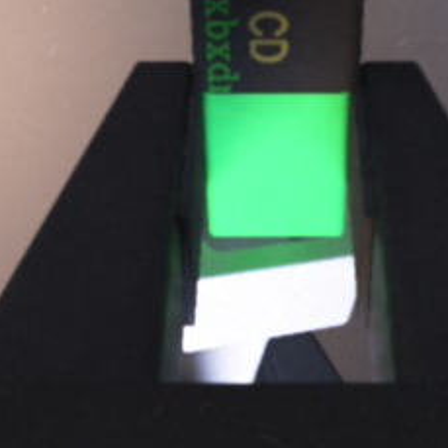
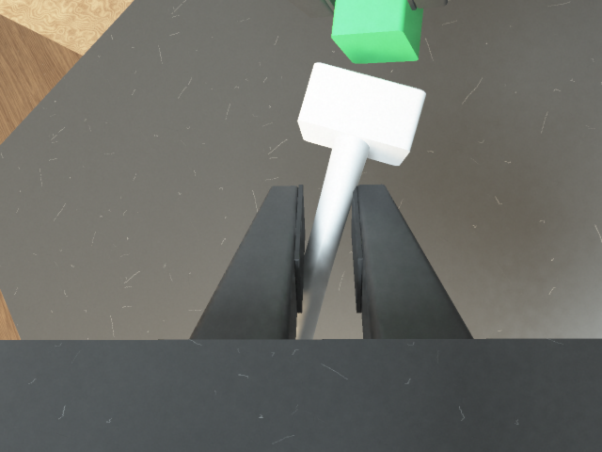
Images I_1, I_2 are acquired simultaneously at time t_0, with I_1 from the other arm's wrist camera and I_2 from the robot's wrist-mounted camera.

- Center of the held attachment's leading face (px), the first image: (251, 198)
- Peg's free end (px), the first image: (276, 190)
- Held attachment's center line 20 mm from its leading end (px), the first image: (230, 293)
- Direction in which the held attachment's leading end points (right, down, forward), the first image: [0.18, -0.76, -0.62]
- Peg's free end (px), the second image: (375, 48)
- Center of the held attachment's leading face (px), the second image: (367, 91)
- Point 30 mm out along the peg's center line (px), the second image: (362, 168)
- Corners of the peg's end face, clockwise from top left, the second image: (329, 35), (402, 30), (419, 60), (353, 64)
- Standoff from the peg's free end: 8.1 mm
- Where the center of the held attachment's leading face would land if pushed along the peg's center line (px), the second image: (370, 61)
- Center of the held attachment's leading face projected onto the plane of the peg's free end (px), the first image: (251, 155)
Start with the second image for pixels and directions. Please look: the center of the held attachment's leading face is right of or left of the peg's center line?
Left
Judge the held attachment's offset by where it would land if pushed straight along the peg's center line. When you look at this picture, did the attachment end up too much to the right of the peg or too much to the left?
left
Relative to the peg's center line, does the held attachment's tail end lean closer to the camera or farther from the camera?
Farther
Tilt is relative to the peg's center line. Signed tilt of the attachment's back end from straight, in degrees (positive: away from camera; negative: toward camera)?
+3°
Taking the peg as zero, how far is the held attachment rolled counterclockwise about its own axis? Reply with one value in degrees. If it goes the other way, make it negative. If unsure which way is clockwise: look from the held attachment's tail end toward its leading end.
-21
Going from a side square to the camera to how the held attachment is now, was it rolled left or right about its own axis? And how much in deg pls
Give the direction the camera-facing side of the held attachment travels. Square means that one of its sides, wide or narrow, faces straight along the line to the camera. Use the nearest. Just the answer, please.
1° left
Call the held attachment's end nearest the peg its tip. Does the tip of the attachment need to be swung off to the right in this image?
No.
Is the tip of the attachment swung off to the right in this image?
Yes.
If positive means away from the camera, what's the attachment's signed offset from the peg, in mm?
+8.2 mm
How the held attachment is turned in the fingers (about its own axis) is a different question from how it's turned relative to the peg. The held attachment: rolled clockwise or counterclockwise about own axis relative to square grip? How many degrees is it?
1° counterclockwise
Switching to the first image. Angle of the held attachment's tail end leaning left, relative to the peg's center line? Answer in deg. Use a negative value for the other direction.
10
